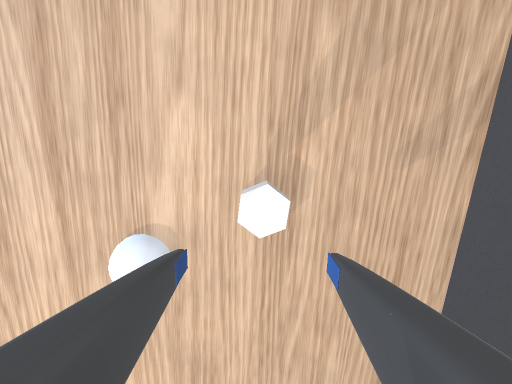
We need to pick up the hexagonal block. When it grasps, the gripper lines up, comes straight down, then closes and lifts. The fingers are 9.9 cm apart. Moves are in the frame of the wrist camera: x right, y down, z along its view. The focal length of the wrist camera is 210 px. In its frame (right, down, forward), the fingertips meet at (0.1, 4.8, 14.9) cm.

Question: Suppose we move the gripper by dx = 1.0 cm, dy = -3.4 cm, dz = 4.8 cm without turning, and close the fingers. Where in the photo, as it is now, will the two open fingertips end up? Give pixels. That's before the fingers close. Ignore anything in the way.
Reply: (214, 206) and (320, 209)

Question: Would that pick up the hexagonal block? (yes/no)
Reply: yes

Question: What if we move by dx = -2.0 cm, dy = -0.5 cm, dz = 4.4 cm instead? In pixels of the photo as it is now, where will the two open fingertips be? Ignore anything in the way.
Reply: (181, 238) and (289, 240)

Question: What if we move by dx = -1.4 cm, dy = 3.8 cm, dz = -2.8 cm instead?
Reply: (147, 339) and (319, 344)
